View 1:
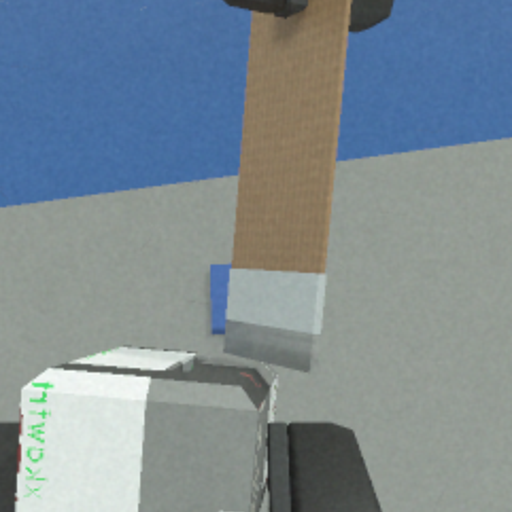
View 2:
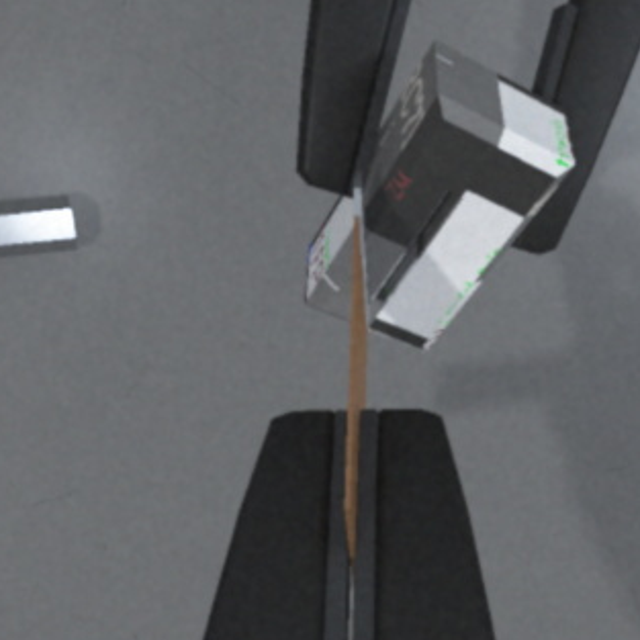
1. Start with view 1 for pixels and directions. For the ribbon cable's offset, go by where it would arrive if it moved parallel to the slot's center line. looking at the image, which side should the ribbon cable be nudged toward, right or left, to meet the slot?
left
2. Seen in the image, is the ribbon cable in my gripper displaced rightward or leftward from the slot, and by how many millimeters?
Rightward, 8.4 mm
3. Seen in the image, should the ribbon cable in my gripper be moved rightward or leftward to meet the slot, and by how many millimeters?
Leftward, 8.4 mm
